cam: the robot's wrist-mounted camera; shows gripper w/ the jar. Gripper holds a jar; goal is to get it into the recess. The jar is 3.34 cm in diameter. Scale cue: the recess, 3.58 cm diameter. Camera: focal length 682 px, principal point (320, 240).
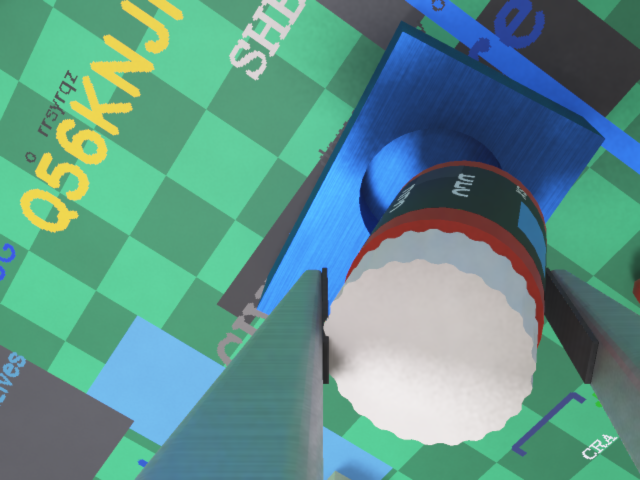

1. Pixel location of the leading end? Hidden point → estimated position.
(464, 233)
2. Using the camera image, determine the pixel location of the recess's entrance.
(432, 199)
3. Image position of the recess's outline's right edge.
(506, 184)
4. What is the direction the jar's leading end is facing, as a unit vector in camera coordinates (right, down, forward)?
[0.31, -0.37, 0.88]
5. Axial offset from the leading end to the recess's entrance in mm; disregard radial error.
21.4 mm
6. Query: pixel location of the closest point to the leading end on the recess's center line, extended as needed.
(438, 236)
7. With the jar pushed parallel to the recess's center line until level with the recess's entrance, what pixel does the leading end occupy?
(455, 197)
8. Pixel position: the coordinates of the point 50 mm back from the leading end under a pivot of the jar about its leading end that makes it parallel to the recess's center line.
(499, 372)
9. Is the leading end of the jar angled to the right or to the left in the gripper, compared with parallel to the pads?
Right
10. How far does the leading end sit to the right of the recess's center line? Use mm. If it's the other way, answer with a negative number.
5.5
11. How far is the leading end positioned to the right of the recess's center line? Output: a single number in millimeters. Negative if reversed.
5.5
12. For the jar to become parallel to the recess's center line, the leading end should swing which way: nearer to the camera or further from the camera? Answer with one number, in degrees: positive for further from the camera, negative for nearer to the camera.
-5
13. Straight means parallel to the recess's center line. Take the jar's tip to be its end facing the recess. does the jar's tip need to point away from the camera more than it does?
no
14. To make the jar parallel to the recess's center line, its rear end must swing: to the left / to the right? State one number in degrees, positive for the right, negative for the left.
12
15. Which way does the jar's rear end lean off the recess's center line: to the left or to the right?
Left
